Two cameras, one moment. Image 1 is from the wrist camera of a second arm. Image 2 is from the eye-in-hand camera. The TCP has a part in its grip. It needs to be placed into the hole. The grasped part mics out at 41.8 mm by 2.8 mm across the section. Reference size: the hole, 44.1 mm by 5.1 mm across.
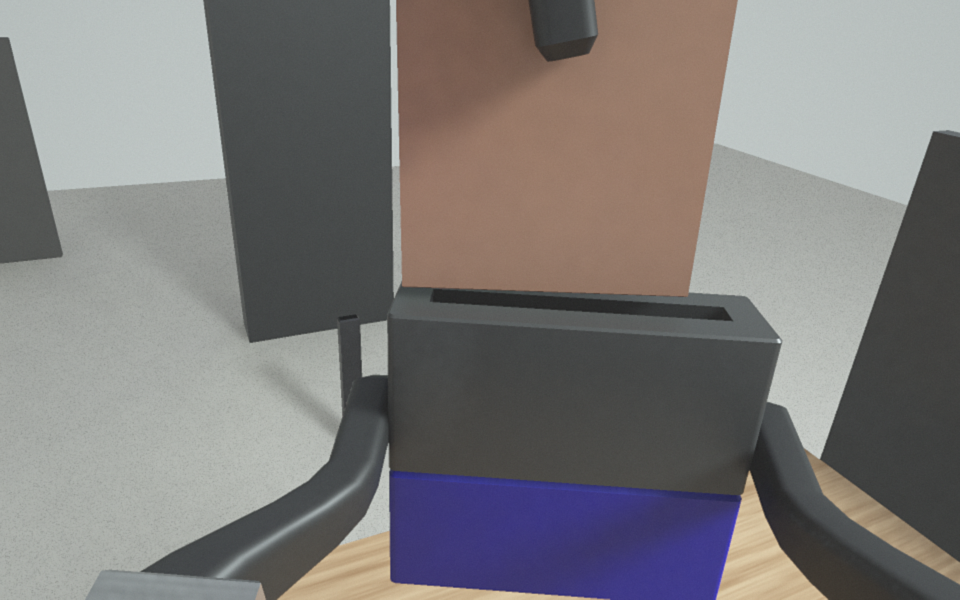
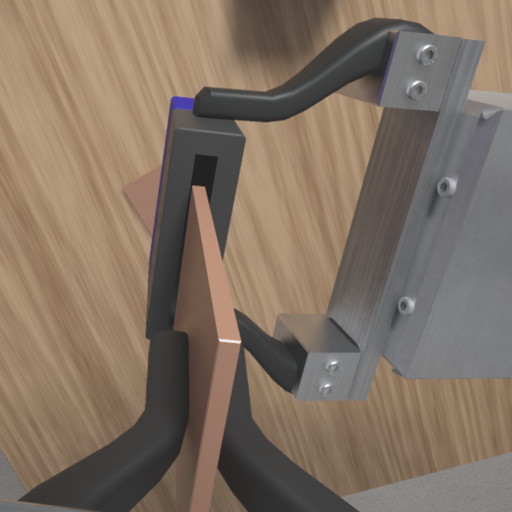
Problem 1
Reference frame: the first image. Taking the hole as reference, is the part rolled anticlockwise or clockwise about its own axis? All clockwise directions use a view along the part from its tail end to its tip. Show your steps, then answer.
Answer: Across its tip, its midline runs from (403, 283) to (685, 293)
Matched to the hole, that would run from (403, 282) to (686, 295)
So it's rolled about 2° anticlockwise
Answer: anticlockwise
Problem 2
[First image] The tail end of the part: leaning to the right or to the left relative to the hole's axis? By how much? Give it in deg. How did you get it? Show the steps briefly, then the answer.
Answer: Tip at (543, 288)
30 mm back along its center line: (559, 76)
If it were straight, that would be at (563, 76)
The difference has a component of 4.1 px to the left
At about 7.72 px/mm, that's 4.1 / 7.72 = 0.5 mm
Its tail end leans asin(0.5 / 30) = 1° that way, so its tip points to the right
Answer: left, 1°
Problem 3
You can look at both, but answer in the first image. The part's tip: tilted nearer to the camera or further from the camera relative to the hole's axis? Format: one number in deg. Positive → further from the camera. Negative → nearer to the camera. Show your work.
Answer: Tip at (543, 288)
30 mm back along its center line: (559, 76)
If it were straight, that would be at (563, 76)
The difference has a component of 0.2 px nearer to the camera
At about 0.71 px/mm, that's 0.2 / 0.71 = 0.3 mm
Its tail end leans asin(0.3 / 30) = 1° that way, so its tip points further from the camera
Answer: 1
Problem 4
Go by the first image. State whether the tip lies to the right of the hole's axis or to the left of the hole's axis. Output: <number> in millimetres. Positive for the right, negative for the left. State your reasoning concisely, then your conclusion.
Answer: Tip at (543, 288), hole at (579, 304)
Gap along the axis ≈ 2.0 mm
Pushed straight in, it lands at (542, 301)
Its miss has a component of 36.4 px to the left
Scale that way ≈ 6.76 px/mm
Offset = 36.4 / 6.76 = 5.4 mm
Answer: -5.4
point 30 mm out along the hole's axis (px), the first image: (603, 94)
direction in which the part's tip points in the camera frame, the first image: [-0.03, 0.91, 0.40]
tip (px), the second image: (186, 269)
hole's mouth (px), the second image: (191, 245)
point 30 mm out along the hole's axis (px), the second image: (199, 305)
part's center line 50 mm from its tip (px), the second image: (200, 404)
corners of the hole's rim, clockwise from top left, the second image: (195, 154), (218, 156), (188, 326), (168, 324)
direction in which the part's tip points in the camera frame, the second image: [0.07, -0.40, 0.91]
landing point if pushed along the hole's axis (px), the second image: (186, 266)
